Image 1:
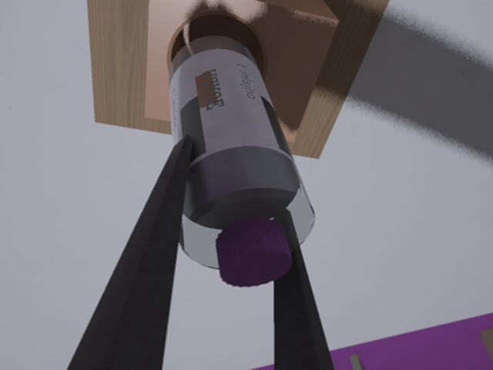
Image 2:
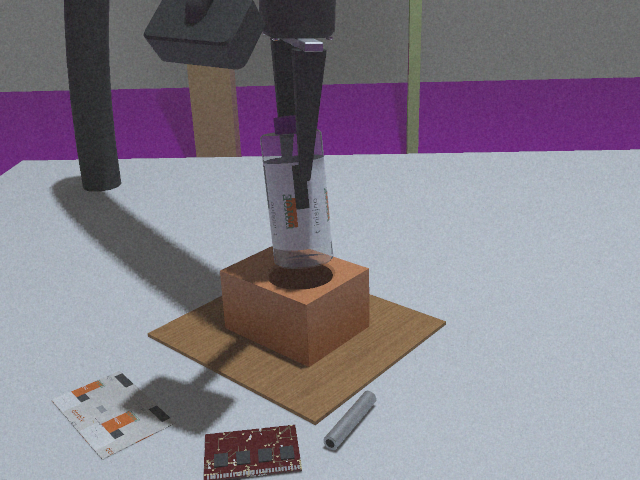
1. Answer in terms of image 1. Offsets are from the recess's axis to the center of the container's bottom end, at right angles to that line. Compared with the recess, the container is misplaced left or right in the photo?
Left

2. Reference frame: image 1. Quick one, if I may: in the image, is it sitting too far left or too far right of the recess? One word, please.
left

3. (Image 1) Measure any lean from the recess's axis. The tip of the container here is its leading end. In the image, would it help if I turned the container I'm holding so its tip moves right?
Yes

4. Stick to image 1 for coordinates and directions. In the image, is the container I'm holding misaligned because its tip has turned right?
No

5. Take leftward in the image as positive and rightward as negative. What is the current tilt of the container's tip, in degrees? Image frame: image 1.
9.0°

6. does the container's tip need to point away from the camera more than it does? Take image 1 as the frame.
yes

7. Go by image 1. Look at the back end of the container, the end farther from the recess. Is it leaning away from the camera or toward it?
Away

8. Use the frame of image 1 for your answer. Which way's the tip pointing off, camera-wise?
Toward the camera.

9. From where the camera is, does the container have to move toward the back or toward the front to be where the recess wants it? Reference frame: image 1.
front

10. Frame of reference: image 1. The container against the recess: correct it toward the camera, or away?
toward the camera

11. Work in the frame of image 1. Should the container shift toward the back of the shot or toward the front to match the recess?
Toward the front
